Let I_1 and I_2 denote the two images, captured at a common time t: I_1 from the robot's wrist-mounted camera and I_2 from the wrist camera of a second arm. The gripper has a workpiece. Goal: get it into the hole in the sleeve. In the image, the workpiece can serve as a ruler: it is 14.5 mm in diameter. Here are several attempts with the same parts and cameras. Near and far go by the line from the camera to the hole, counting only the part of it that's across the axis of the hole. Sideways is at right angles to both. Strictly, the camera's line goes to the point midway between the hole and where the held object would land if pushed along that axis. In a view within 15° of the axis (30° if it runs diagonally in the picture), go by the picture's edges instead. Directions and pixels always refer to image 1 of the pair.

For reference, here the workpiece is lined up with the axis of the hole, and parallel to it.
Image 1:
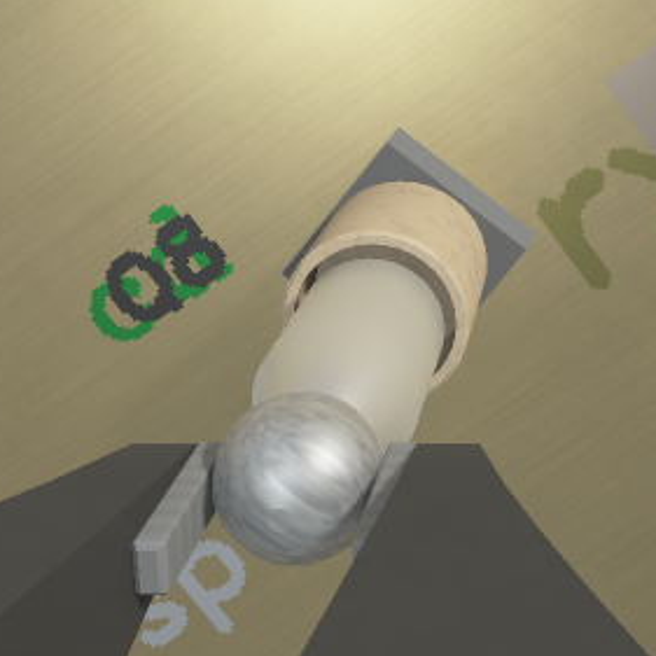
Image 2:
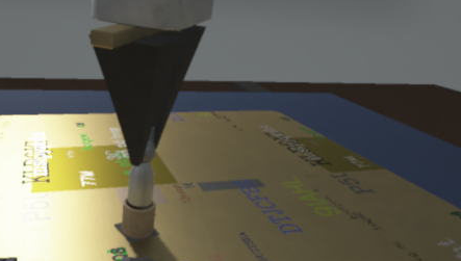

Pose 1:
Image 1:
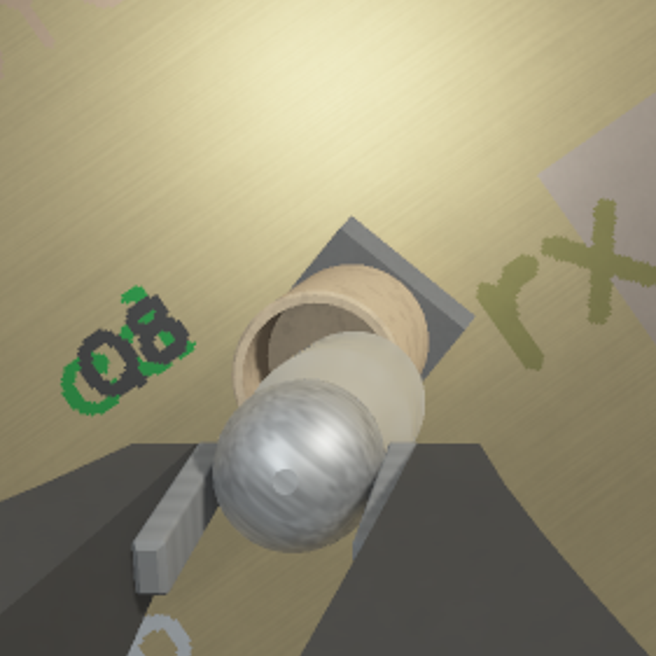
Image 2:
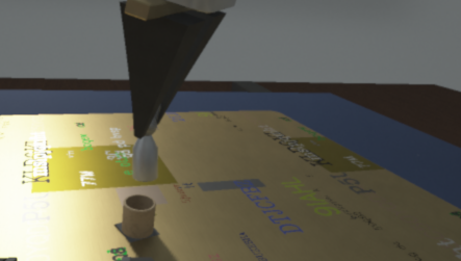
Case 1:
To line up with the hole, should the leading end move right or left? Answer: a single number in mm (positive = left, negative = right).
7
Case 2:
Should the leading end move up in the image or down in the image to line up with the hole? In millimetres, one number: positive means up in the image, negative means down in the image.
0

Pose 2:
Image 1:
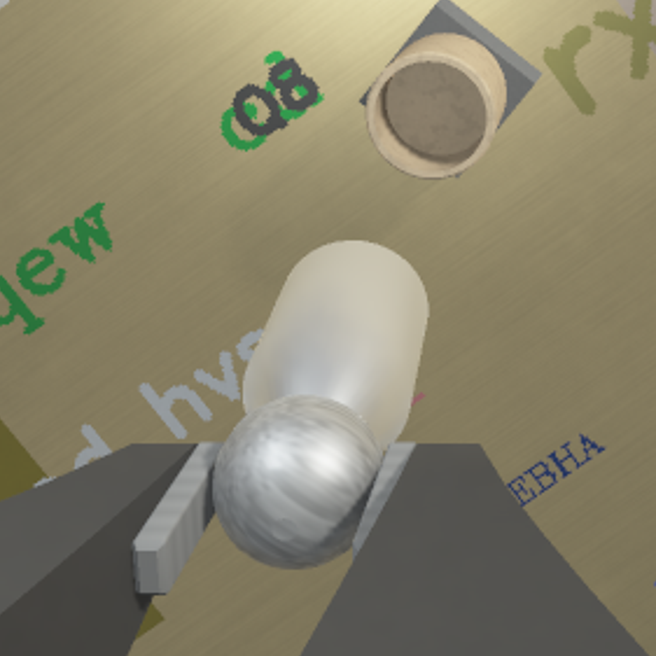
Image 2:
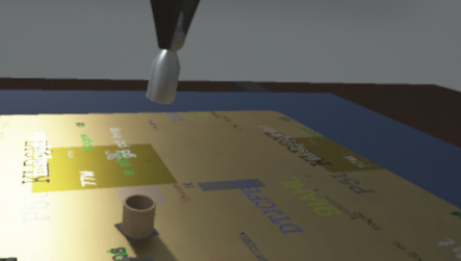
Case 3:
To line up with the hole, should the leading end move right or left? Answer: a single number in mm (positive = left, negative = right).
1
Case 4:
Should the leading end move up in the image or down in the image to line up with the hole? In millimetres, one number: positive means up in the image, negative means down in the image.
6

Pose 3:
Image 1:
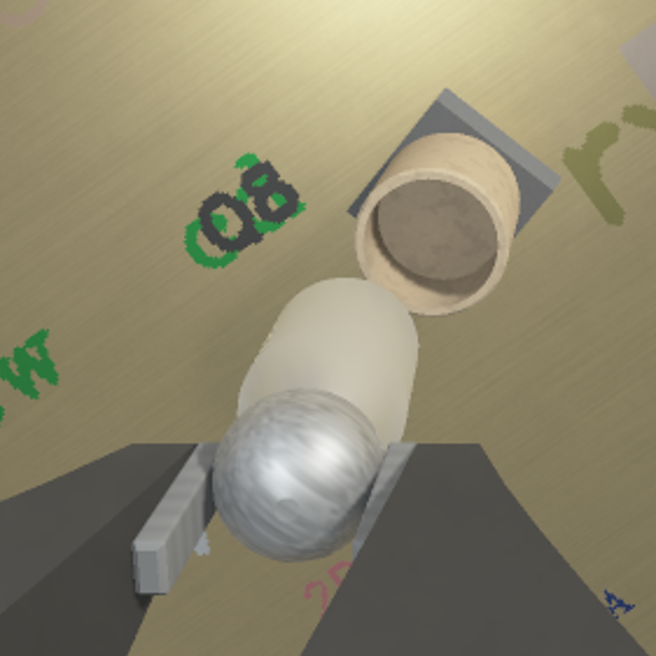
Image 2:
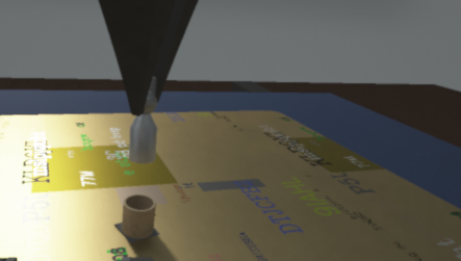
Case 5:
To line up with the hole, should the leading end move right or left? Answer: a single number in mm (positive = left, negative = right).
-4
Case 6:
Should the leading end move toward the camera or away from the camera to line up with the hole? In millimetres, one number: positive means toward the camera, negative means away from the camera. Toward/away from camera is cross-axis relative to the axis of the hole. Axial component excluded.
3

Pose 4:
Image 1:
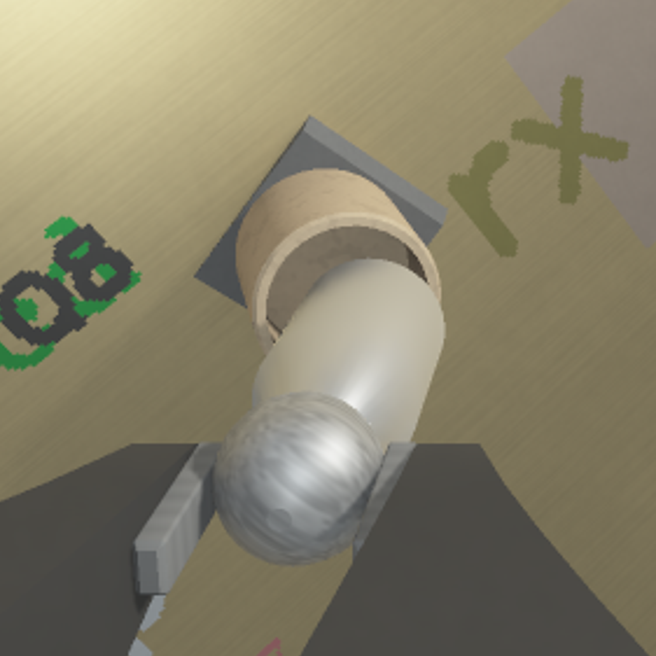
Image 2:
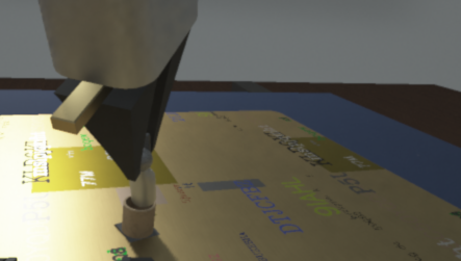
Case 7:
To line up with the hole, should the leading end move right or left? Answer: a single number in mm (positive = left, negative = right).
1
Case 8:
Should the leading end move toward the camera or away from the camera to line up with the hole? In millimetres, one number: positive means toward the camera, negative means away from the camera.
2

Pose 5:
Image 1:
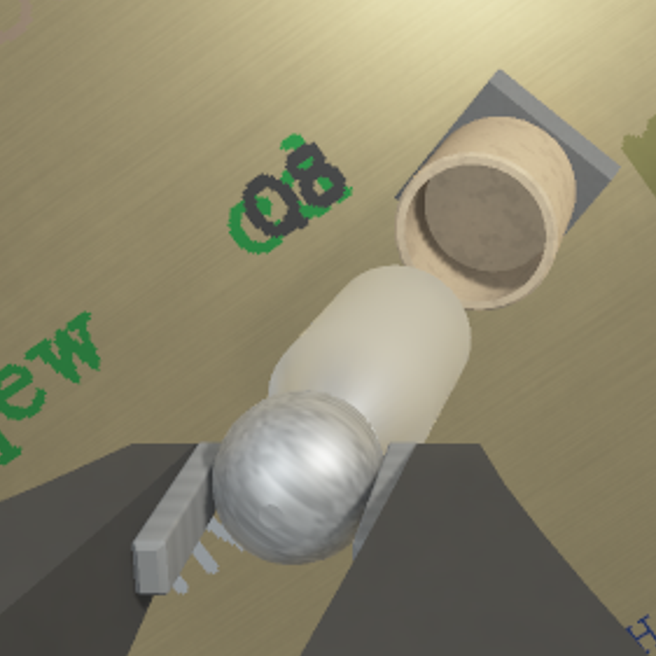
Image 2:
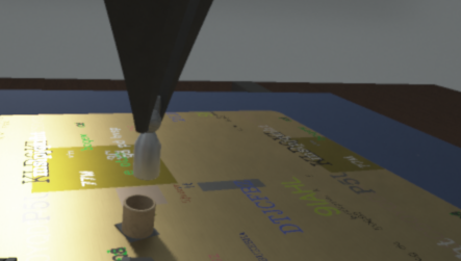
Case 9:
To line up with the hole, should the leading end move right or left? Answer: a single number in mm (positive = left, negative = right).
-1
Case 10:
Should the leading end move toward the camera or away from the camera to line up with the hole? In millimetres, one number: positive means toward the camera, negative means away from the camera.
5
